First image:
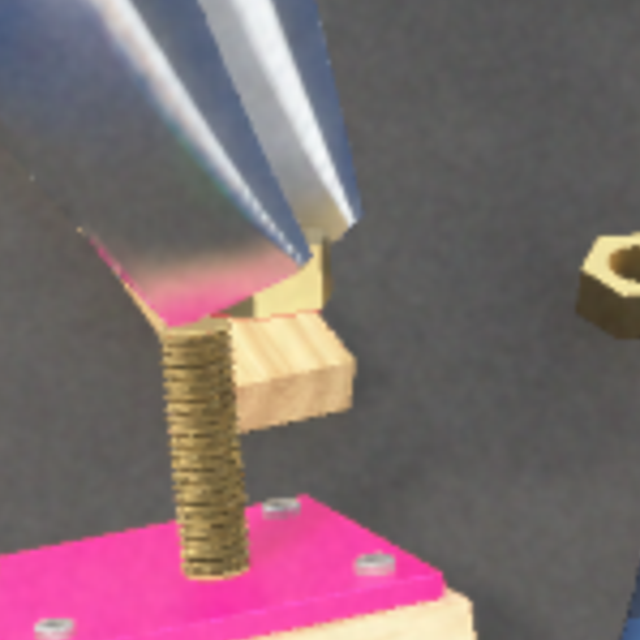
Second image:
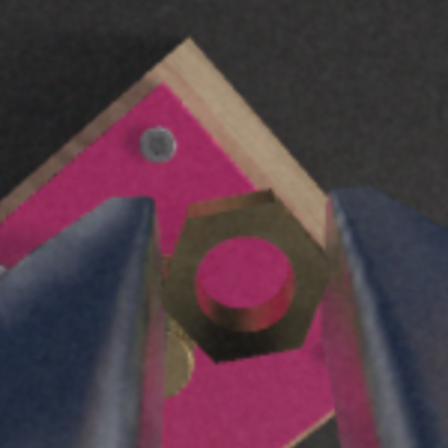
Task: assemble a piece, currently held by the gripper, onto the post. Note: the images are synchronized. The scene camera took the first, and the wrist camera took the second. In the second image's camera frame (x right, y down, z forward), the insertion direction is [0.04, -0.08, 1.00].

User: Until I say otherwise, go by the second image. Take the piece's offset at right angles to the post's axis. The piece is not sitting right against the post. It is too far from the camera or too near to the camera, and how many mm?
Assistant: Too near to the camera, by 12 mm.
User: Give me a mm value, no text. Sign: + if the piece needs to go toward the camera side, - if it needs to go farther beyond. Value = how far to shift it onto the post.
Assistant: -12
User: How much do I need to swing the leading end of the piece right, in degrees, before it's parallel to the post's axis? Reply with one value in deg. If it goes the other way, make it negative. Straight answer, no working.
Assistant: 0
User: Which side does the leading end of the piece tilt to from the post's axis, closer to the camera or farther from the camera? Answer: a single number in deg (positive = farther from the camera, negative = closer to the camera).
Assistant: +1
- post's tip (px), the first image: (194, 323)
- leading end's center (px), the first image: (266, 304)
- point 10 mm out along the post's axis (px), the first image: (186, 231)
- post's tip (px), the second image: (153, 365)
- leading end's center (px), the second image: (242, 264)
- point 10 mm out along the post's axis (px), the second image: (145, 408)
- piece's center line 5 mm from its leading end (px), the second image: (244, 279)
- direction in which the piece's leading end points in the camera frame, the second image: [0.04, -0.06, 1.00]
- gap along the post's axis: 4 mm
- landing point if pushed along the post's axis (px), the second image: (241, 253)
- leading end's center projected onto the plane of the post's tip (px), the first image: (269, 341)
